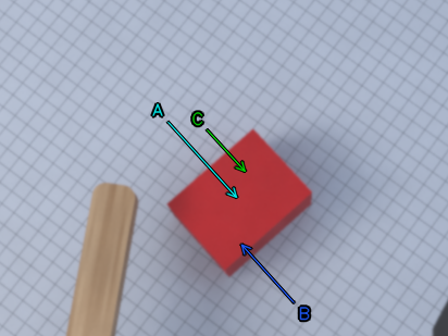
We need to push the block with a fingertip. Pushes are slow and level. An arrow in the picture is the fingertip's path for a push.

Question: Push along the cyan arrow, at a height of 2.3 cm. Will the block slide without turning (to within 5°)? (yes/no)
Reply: yes
